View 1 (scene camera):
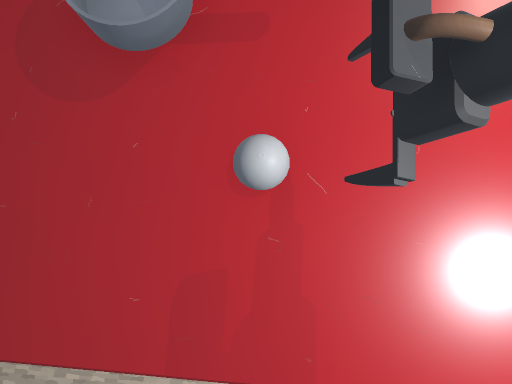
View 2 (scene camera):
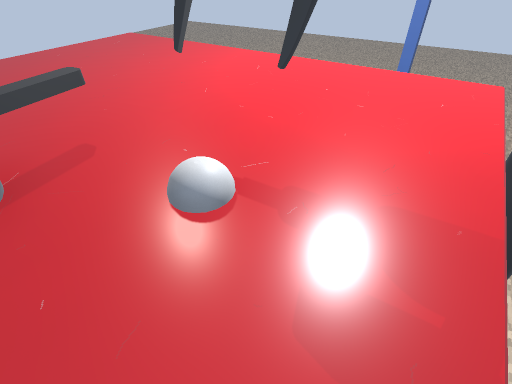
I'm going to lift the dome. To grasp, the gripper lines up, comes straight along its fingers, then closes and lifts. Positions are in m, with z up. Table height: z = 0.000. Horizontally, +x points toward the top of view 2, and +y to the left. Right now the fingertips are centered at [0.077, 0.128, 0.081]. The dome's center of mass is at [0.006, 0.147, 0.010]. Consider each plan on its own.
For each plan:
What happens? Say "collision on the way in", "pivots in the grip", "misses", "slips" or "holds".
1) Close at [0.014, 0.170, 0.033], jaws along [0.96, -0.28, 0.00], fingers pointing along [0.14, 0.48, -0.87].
misses
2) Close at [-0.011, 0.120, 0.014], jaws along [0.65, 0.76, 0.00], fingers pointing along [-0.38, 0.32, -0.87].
collision on the way in
